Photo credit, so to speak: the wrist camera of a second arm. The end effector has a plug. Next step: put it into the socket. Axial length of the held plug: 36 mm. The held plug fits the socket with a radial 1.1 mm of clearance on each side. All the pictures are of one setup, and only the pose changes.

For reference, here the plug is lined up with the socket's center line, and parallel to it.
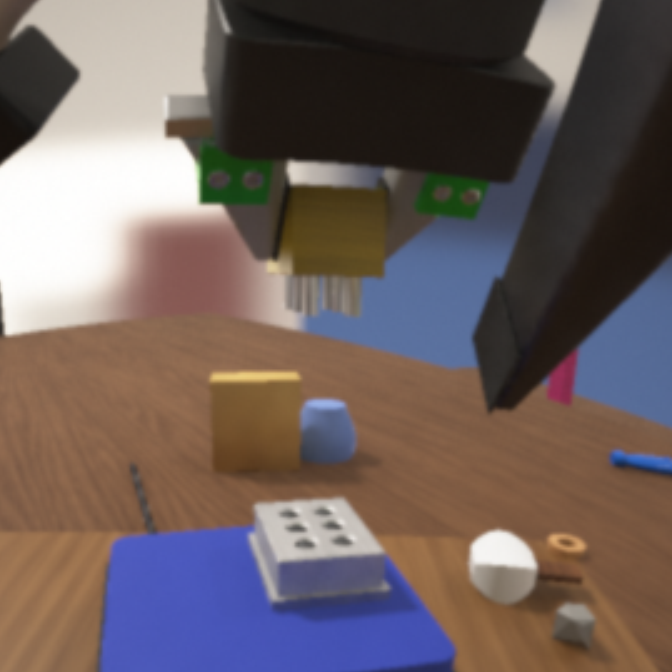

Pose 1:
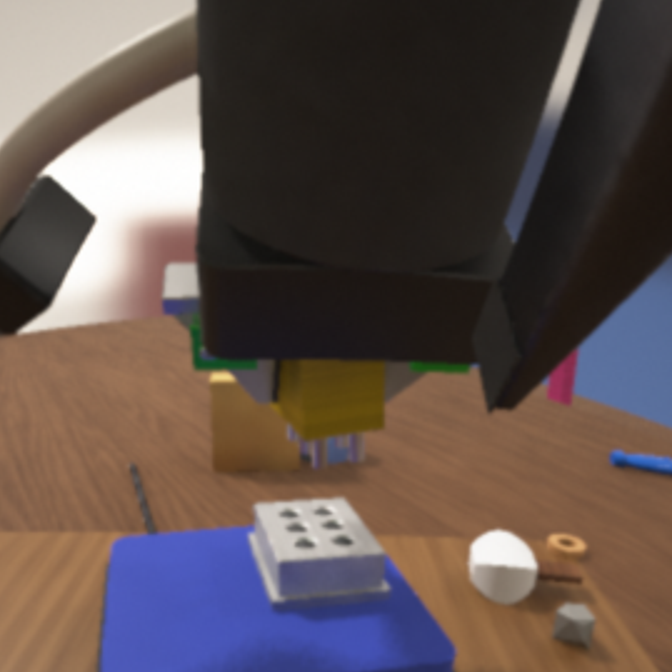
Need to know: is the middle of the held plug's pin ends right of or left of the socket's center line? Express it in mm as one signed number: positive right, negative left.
2.3
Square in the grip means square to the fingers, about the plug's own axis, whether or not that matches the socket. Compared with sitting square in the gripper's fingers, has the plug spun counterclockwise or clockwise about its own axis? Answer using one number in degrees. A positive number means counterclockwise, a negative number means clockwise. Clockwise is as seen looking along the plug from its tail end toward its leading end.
13.0
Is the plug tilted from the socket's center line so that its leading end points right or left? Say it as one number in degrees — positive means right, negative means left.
3.7
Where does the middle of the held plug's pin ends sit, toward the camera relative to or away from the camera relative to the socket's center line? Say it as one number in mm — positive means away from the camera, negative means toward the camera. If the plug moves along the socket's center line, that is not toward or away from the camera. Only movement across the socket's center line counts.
6.0
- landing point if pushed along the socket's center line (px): (322, 518)

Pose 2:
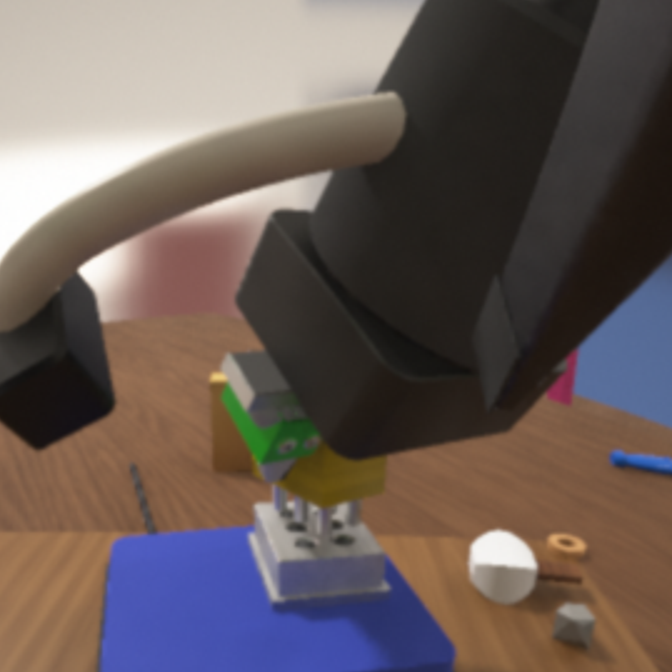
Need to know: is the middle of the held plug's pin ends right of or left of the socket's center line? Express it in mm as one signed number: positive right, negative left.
0.1
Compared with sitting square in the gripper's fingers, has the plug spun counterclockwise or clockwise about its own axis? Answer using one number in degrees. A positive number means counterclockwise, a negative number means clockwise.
0.0
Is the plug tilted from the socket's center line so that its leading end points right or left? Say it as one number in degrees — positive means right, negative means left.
0.0
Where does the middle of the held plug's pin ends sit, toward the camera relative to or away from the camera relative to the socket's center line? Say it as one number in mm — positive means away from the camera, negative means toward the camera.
3.1
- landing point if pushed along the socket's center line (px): (315, 522)

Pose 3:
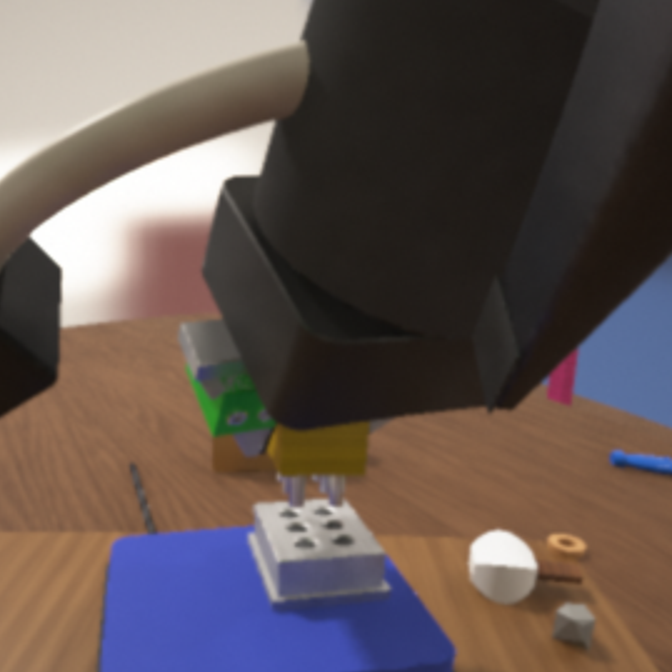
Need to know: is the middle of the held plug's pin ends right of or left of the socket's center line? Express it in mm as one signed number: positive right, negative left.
-2.4
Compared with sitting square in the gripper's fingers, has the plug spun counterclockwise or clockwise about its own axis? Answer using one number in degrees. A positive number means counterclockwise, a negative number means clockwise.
-16.9
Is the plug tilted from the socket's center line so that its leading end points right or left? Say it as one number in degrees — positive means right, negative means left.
-1.9
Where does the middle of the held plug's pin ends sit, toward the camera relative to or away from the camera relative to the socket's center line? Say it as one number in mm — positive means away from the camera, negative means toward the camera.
-0.6
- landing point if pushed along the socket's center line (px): (307, 526)

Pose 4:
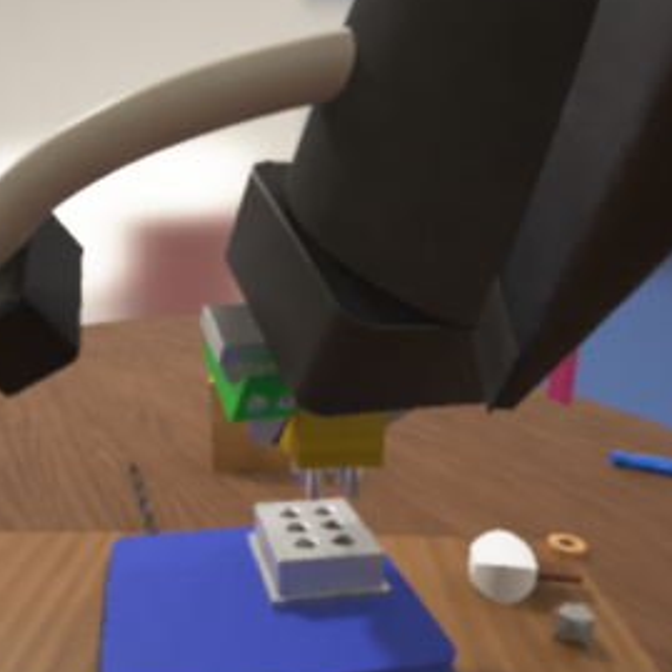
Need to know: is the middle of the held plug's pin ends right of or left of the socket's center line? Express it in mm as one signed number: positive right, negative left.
2.5
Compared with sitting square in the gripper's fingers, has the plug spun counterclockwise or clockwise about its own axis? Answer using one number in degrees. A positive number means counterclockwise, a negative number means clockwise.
-15.6
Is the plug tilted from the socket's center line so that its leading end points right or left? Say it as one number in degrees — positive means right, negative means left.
0.0
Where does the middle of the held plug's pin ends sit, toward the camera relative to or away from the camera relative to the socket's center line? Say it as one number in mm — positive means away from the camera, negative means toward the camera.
-0.2
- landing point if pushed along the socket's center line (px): (322, 526)

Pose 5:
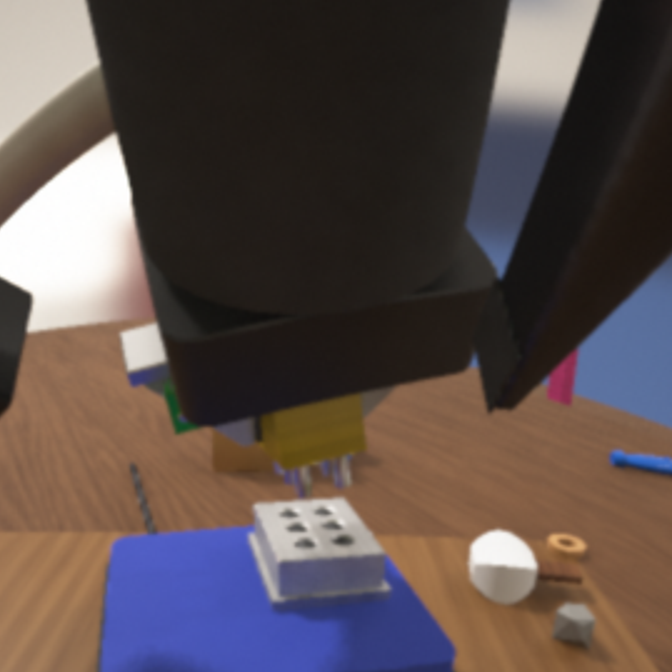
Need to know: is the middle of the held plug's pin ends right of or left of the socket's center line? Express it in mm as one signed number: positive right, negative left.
-1.6
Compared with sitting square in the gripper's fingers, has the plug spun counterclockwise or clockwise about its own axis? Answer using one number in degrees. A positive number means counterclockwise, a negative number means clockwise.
4.8
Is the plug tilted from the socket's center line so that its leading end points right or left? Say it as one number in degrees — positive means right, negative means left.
10.0
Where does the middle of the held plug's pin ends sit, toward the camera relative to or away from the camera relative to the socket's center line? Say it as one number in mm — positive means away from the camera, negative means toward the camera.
-2.9
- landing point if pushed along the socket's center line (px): (310, 529)

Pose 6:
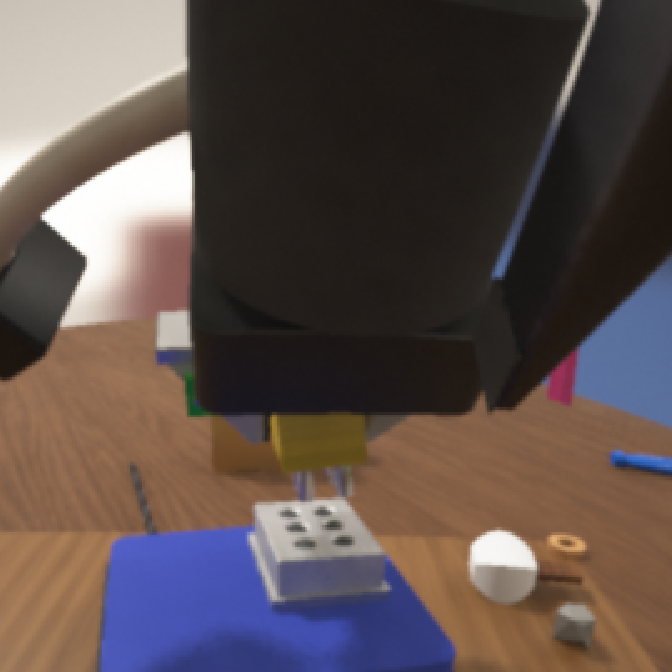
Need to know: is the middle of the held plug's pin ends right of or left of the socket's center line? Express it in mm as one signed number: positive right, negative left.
1.4
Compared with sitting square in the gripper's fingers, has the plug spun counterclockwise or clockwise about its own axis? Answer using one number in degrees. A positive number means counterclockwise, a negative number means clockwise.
-0.2
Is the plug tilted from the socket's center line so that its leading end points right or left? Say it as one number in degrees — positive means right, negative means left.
7.2
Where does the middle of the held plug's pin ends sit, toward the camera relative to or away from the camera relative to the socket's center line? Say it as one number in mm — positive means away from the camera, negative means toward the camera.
4.7
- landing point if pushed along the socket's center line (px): (319, 520)

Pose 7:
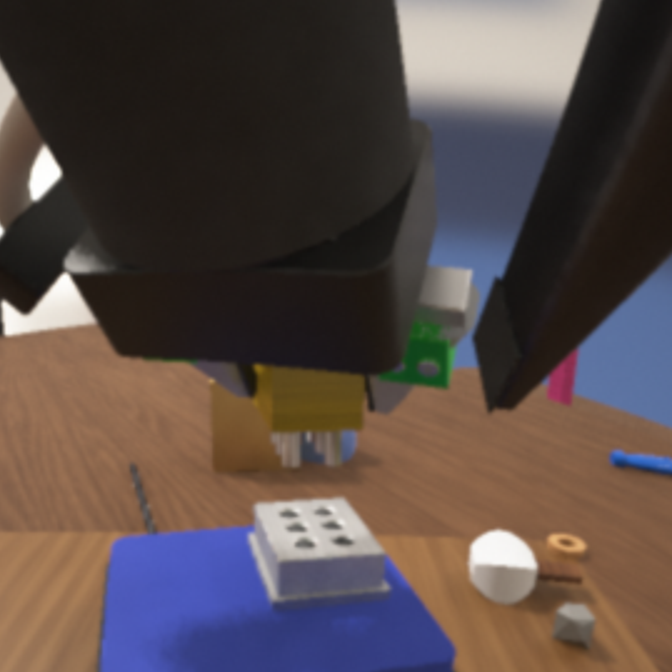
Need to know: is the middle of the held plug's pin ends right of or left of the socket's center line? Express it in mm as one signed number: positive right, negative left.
-4.2
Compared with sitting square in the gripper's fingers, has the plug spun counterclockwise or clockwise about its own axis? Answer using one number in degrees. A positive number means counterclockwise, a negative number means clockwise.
30.4
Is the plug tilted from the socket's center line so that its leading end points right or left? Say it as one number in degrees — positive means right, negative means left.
0.0
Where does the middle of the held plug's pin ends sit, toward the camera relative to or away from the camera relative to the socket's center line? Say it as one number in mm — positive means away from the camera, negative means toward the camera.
-6.4
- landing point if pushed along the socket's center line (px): (301, 533)
